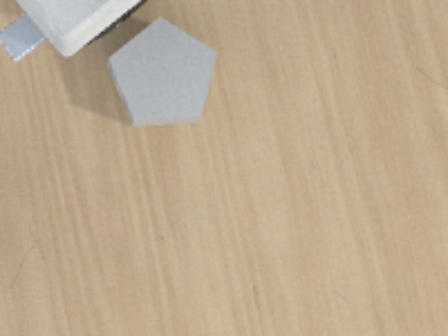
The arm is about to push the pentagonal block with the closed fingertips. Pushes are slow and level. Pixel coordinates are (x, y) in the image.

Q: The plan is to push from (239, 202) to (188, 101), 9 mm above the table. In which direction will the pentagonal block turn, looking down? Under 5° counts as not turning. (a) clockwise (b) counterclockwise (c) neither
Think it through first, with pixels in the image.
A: In the image, it goes mostly up.
The center of mass is at (162, 76).
The push's line passes right of the center of mass.
Pushing up, right of the center of mass, turns it counterclockwise.
Answer: b
